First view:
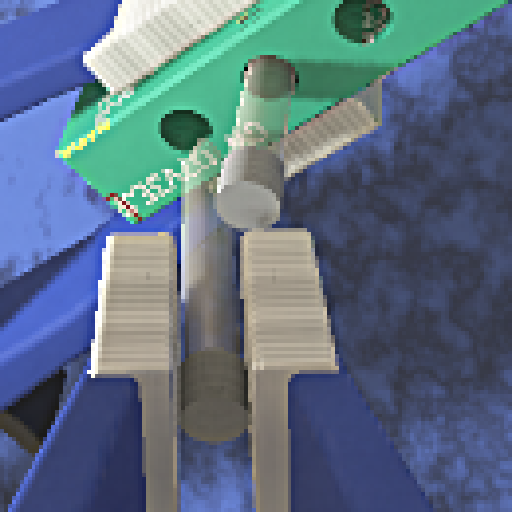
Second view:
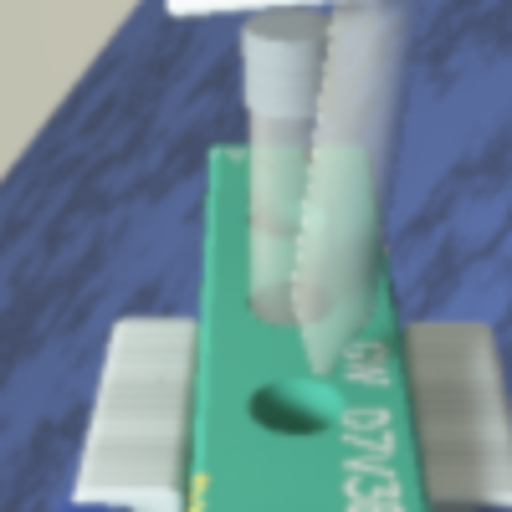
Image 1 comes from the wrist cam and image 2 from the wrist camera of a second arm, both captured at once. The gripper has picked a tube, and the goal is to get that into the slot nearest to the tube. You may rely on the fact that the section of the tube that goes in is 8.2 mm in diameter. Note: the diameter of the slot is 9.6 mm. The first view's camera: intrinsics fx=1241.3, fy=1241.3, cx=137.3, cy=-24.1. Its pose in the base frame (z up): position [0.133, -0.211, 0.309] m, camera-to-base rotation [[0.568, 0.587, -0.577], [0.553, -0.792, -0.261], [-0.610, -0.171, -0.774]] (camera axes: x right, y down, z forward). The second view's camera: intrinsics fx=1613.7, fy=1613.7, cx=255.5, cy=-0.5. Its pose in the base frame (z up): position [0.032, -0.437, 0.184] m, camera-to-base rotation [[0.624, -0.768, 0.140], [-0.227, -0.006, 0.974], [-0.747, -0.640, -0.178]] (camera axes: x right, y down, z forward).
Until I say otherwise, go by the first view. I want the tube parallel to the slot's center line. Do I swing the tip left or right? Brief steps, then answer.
Tip at (205, 141)
50 mm back along its center line: (213, 375)
If it were straight, that would be at (153, 364)
The difference has a component of 61.2 px right
At about 7.03 px/mm, that's 61.2 / 7.03 = 8.7 mm
Its tail end leans asin(8.7 / 50) = 10° that way, so its tip points left
Final answer: right
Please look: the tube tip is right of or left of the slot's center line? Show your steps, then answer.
Tip at (205, 141), slot at (186, 131)
Gap along the axis ≈ 2.2 mm
Pushed straight in, it lands at (207, 133)
Its miss has a component of 21.1 px right
Scale that way ≈ 5.63 px/mm
Offset = 21.1 / 5.63 = 3.7 mm
Final answer: right
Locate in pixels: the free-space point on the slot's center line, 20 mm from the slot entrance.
(166, 207)
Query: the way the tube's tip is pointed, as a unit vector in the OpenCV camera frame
[0.02, -0.56, 0.83]
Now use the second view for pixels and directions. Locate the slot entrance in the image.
(296, 406)
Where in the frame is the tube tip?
(323, 371)
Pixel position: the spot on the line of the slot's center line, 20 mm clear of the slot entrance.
(297, 221)
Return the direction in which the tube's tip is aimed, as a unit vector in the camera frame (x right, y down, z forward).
[-0.13, 0.97, 0.22]
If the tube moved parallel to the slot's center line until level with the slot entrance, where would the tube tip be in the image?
(322, 390)
